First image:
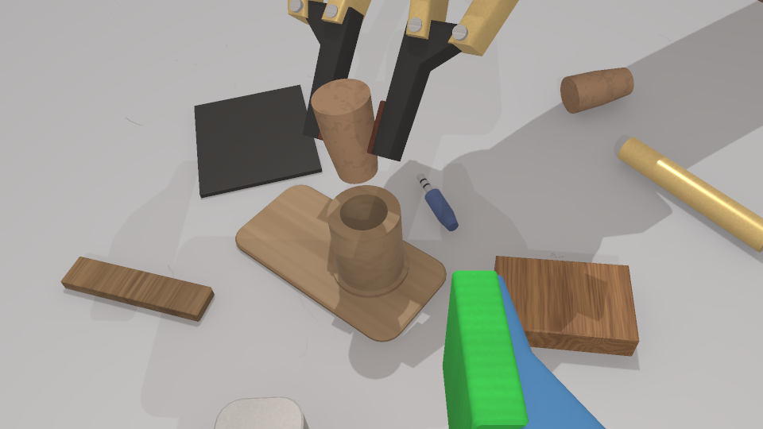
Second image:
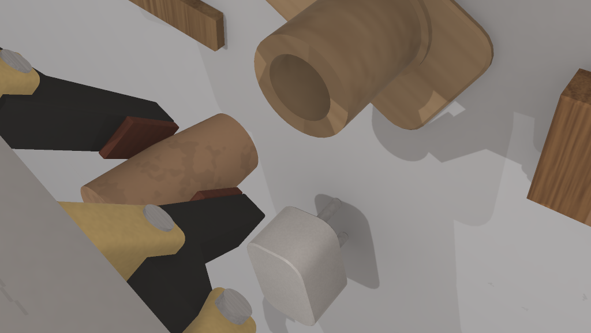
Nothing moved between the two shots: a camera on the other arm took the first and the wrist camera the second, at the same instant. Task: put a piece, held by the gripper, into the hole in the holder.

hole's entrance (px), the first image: (363,211)
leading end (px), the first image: (357,169)
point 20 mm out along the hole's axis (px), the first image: (358,174)
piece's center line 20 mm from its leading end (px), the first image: (347,125)
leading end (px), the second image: (235,142)
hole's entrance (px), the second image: (299,88)
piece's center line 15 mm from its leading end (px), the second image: (180,180)
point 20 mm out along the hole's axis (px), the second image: (242,136)
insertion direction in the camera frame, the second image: [0.62, -0.59, 0.52]
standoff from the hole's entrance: 22.3 mm
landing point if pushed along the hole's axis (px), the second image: (298,88)
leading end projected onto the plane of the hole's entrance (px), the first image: (363,211)
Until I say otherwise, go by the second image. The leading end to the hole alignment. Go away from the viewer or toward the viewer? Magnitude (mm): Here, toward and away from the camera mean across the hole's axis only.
0.1 mm toward
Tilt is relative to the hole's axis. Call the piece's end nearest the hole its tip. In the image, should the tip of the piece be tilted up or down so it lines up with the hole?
up
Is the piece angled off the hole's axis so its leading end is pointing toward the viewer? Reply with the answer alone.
yes
